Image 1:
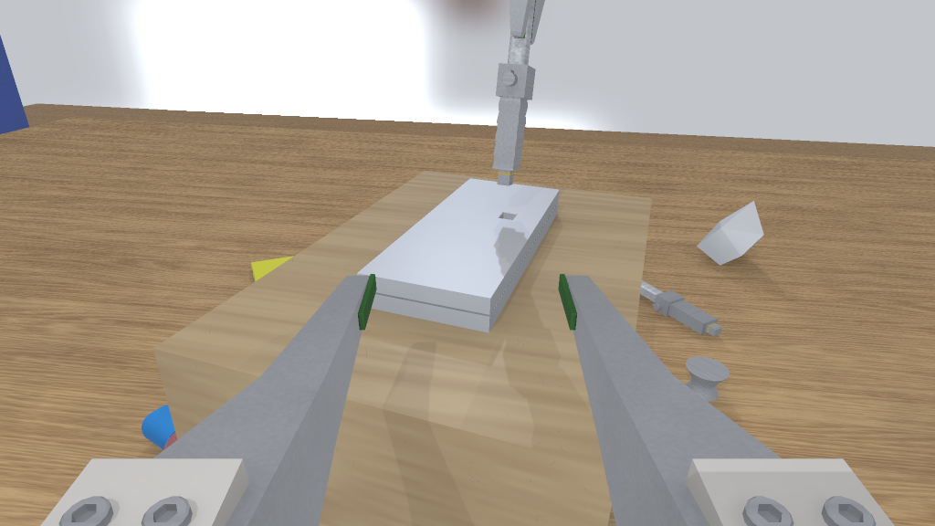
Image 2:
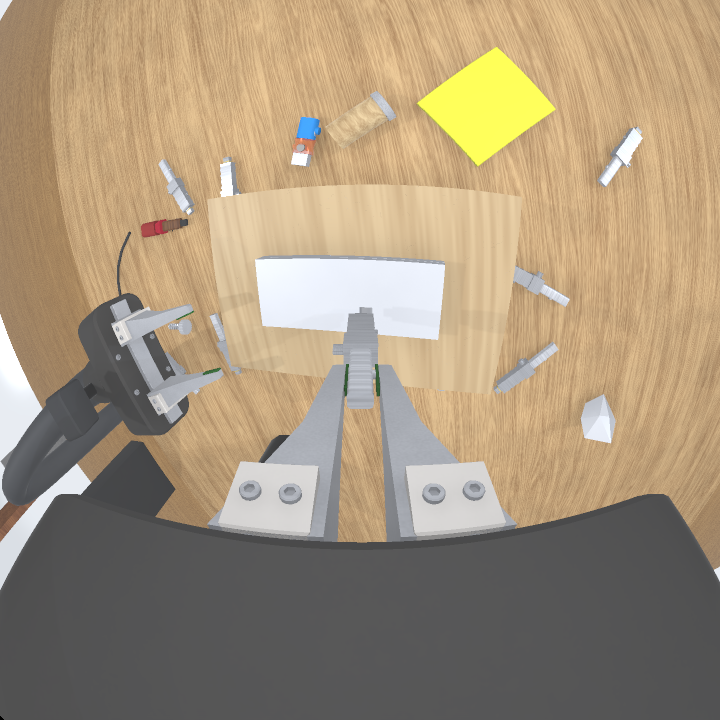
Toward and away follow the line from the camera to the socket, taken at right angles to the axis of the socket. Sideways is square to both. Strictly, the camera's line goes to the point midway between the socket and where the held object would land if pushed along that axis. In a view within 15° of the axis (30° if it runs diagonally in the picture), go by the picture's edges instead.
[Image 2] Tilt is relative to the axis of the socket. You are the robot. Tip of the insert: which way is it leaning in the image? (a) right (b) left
b

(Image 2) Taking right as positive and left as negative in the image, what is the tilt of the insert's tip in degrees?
-10.1°

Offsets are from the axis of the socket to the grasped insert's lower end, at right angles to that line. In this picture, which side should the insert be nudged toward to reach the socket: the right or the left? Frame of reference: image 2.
It should be nudged toward the right.

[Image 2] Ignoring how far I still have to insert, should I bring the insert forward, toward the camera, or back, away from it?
I should bring it back.
